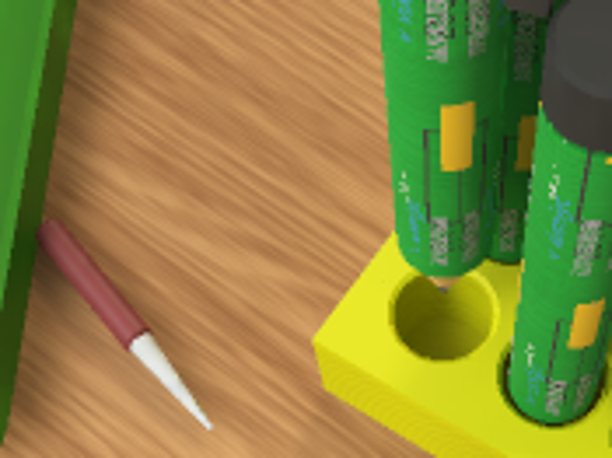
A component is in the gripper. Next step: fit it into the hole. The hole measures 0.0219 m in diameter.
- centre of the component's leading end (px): [445, 287]
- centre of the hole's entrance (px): [443, 311]
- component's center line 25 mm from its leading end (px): [445, 231]
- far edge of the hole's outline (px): [443, 266]
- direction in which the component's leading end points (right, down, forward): [-0.05, 0.49, 0.87]
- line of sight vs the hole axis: 25 degrees
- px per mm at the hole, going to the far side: 4.2
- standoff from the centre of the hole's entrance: 9 mm
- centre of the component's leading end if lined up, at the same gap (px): [443, 292]
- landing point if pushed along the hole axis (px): [445, 306]

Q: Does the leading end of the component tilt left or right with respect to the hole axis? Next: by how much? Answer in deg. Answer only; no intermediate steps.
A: 0 degrees

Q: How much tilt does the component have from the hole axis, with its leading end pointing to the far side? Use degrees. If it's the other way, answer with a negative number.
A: 0

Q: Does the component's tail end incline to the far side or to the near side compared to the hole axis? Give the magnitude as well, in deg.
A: 0 degrees

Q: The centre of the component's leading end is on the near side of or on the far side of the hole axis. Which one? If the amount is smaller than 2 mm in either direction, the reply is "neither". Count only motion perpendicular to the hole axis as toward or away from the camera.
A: neither

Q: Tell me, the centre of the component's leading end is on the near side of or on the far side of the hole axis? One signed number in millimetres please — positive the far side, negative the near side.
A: +1
